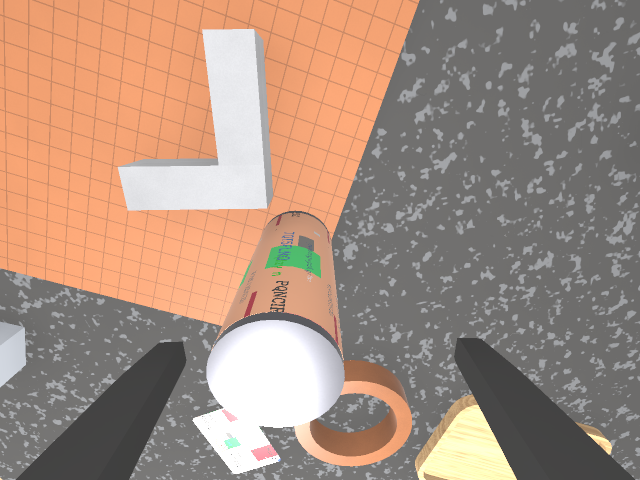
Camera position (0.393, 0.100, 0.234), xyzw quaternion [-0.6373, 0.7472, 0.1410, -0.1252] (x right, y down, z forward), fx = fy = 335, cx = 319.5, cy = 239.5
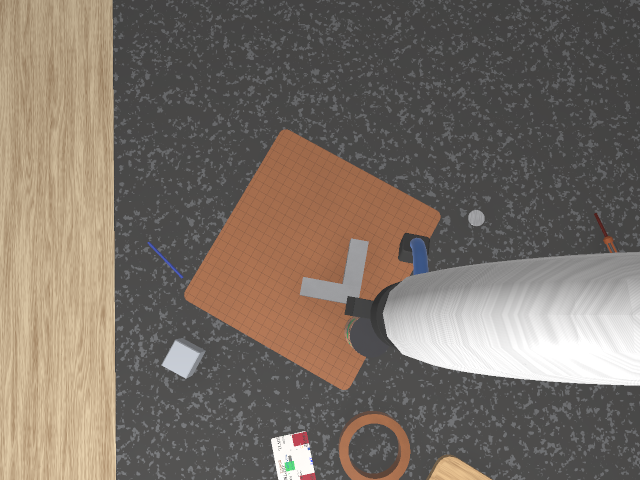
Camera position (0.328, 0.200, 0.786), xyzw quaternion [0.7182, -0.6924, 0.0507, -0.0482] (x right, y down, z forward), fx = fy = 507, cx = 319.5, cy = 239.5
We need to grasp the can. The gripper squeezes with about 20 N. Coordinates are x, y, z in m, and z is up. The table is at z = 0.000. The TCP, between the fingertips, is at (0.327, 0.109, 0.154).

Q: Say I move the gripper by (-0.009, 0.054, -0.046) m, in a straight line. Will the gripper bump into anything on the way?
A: Yes.

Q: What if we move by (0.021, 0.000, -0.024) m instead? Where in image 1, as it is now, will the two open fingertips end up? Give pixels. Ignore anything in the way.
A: (191, 252) and (427, 249)

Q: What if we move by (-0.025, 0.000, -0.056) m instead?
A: (243, 312) and (411, 310)

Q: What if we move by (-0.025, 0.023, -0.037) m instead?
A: (182, 345) and (369, 343)

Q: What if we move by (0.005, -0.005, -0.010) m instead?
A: (206, 317) and (459, 313)

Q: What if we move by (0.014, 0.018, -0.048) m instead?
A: (174, 251) and (367, 249)

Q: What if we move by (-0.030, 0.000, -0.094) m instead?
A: (258, 283) and (394, 281)

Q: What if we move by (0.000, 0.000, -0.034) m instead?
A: (216, 291) and (422, 289)

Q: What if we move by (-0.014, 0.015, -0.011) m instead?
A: (165, 368) and (399, 365)
